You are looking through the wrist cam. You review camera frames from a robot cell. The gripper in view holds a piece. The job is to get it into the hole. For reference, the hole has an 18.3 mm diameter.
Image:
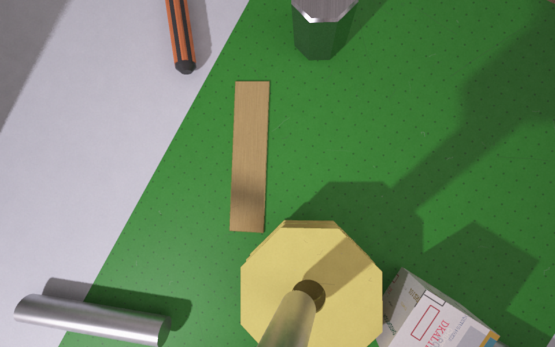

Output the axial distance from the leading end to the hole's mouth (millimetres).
11.2 mm
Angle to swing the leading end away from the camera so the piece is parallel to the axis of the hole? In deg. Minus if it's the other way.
1
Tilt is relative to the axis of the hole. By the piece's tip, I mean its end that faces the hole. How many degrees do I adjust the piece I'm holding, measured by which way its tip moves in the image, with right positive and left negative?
-9°
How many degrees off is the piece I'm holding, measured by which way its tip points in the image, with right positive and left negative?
9°
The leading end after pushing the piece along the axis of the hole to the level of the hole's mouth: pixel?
(298, 298)
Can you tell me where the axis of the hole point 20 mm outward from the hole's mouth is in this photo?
(309, 315)
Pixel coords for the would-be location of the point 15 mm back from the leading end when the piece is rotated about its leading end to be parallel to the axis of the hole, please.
(297, 324)
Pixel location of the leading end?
(298, 308)
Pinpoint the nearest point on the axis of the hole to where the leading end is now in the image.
(308, 306)
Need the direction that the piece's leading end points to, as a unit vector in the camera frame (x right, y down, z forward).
[0.26, -0.01, 0.96]
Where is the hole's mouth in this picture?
(308, 297)
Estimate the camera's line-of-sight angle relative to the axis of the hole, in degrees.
23°
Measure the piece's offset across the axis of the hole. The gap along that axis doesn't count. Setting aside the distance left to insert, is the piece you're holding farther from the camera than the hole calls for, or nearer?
Farther
